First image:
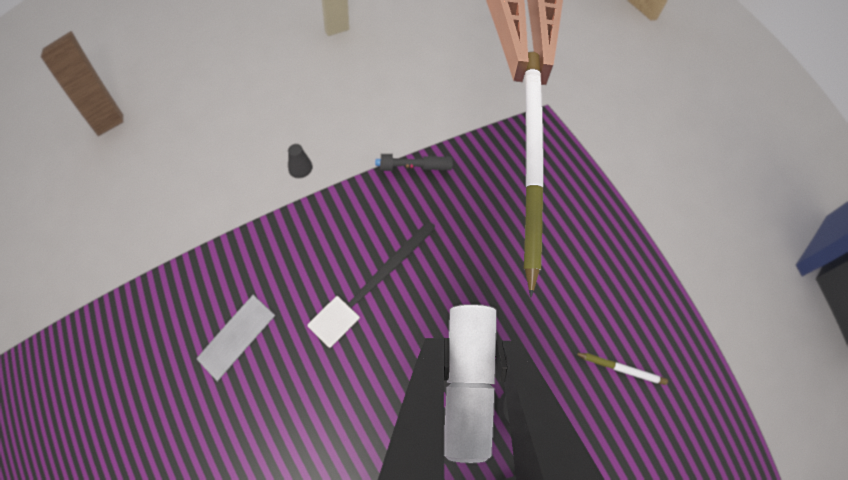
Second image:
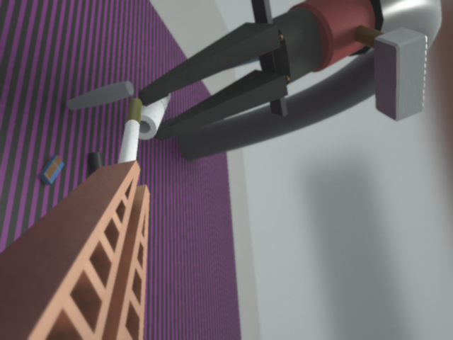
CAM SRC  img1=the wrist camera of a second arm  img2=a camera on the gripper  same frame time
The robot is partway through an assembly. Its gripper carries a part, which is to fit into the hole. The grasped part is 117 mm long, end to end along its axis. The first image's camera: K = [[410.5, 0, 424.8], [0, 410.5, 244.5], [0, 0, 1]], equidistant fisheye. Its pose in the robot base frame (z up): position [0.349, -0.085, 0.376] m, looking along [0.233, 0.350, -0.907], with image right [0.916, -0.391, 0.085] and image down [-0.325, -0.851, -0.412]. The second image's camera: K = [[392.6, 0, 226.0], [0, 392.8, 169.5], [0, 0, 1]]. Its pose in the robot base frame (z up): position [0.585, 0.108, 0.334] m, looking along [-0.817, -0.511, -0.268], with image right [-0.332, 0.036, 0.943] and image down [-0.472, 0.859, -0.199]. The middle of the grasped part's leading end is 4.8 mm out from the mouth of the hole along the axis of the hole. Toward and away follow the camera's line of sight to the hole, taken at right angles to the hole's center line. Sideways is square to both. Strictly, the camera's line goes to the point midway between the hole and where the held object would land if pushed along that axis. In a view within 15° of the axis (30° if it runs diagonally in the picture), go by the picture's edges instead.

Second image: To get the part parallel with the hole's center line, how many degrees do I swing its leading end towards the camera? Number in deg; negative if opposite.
9
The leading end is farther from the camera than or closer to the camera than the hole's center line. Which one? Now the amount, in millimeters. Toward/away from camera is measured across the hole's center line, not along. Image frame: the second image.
Closer, 20.7 mm
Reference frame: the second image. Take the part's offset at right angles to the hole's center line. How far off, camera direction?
20.7 mm too close to the camera.
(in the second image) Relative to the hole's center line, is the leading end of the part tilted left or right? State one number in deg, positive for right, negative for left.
-7
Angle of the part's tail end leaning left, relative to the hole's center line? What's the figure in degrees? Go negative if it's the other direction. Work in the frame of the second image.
-7
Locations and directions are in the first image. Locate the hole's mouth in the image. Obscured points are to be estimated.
(473, 309)
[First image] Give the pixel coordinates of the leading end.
(530, 297)
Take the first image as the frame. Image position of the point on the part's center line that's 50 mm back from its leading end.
(534, 180)
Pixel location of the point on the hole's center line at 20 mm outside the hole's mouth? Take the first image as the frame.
(474, 263)
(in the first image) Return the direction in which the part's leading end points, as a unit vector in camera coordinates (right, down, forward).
[-0.08, 0.99, -0.15]
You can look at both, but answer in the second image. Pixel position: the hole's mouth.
(142, 127)
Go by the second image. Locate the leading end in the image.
(136, 97)
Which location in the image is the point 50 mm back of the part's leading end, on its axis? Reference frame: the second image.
(132, 128)
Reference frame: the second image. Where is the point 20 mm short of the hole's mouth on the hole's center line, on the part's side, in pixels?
(136, 142)
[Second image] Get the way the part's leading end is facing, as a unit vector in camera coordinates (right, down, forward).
[-0.15, -0.49, 0.86]
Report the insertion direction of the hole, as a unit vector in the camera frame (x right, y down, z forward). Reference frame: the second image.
[0.04, -0.55, 0.83]
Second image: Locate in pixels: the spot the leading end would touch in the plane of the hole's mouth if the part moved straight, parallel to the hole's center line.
(138, 94)
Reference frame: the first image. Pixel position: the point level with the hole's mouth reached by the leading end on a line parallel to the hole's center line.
(531, 308)
